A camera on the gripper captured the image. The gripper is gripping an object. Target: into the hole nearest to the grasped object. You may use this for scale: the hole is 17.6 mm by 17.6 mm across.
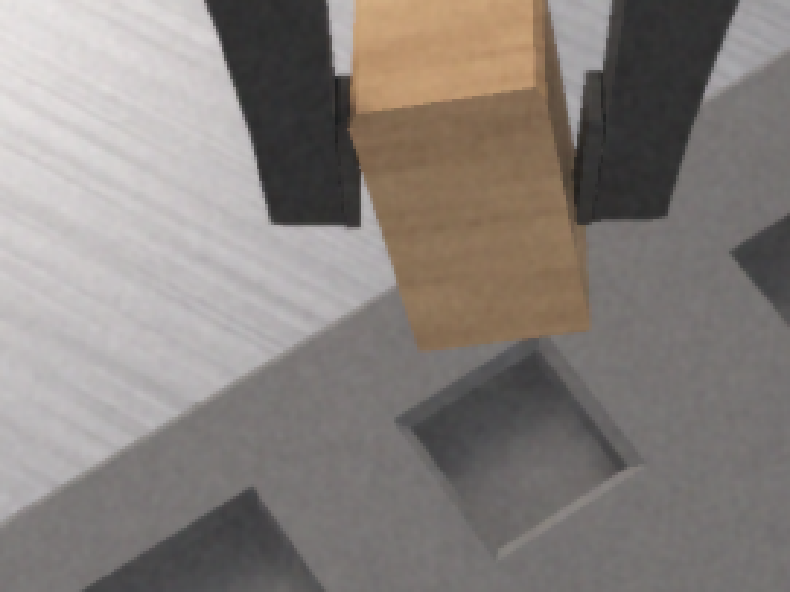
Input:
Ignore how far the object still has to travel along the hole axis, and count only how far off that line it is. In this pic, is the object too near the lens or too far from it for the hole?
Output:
Too far

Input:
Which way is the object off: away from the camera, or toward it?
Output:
away

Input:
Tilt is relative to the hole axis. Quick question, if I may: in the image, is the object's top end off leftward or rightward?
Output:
It is off 12.0° leftward.

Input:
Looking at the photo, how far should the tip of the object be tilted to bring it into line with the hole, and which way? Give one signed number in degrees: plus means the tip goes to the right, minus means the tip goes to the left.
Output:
-12.0°

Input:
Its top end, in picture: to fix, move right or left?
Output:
right

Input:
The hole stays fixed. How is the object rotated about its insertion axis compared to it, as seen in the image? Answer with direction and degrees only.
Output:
clockwise 33.1 degrees

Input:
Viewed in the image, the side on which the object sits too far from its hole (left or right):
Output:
Left

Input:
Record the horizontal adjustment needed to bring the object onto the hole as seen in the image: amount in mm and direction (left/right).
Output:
2.8 mm right

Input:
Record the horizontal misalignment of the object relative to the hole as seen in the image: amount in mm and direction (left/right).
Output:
2.8 mm left

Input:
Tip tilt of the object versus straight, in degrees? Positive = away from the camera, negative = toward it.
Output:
-12.9°

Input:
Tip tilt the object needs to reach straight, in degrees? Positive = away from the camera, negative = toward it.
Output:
+12.9°
